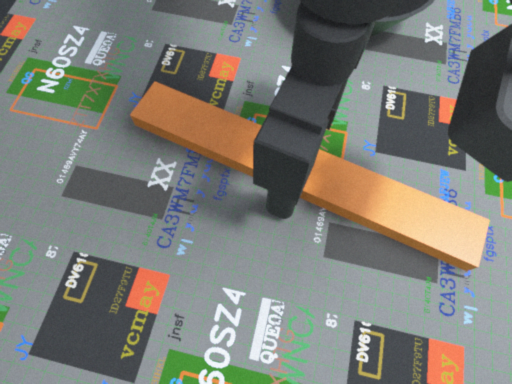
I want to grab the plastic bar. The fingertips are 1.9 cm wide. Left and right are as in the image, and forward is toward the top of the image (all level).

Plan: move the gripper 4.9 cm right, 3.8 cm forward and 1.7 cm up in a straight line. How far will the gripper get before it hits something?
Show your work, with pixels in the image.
Path of the gripper's tip: [301, 160] to [370, 101]
Height above the table: 0.7 cm to 2.5 cm
After 1.0 cm, a finger hits the plastic bar at [309, 192].
Answer: About 1.0 cm
